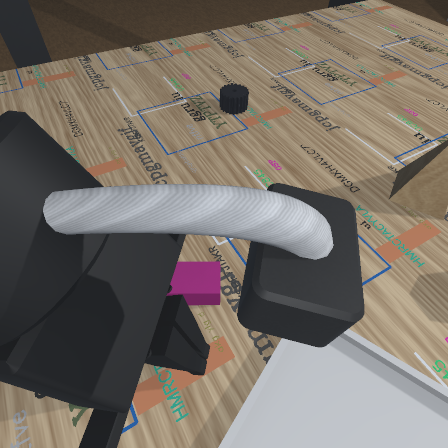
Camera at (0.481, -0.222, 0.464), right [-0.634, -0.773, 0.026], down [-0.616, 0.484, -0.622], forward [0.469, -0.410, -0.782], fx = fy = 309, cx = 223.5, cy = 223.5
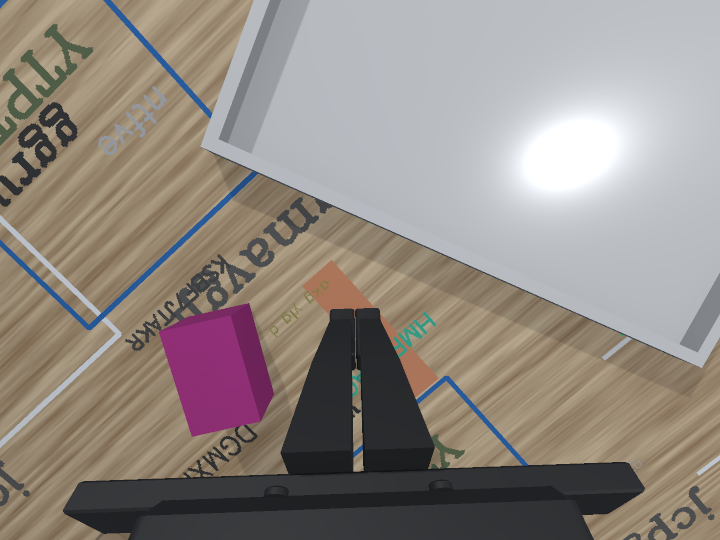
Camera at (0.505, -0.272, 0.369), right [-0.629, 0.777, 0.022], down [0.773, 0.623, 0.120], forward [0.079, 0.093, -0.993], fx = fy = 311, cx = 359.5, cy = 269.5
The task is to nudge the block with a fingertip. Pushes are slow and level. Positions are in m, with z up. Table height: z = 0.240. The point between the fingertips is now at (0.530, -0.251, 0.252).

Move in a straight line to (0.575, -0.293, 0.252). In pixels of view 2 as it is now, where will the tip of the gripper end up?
(196, 339)

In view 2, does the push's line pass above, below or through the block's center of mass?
Above it

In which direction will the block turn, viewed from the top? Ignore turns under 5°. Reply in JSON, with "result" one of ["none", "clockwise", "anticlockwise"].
{"result": "anticlockwise"}
